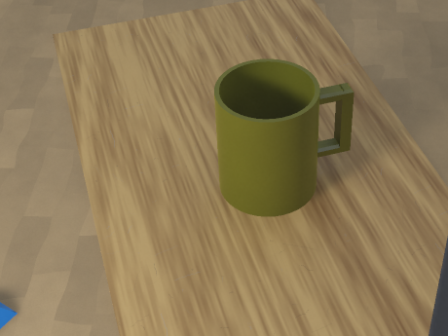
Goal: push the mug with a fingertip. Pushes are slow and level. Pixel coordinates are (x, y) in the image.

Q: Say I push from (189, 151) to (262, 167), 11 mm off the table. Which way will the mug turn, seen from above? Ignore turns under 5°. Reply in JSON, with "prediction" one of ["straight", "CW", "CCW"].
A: {"prediction": "straight"}
